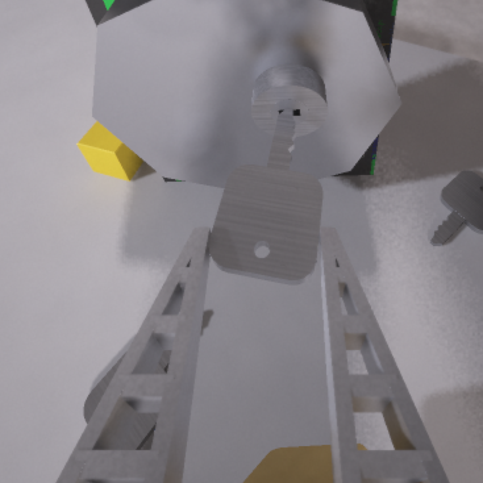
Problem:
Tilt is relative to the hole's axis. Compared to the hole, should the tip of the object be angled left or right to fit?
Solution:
Left.
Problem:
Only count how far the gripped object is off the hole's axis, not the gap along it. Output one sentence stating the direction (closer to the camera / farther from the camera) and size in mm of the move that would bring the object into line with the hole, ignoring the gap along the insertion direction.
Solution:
Move it 1.3 mm farther from the camera.
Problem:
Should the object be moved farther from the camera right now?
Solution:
Yes
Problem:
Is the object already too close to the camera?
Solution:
Yes
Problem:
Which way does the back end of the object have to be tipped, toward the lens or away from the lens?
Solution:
Toward the lens
